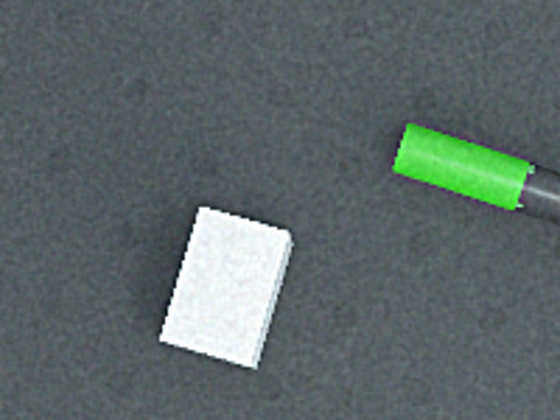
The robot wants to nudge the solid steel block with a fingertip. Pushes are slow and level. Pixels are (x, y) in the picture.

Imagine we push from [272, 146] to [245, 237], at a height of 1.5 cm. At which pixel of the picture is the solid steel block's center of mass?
[229, 290]

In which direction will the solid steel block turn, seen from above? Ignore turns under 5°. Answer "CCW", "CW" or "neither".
neither
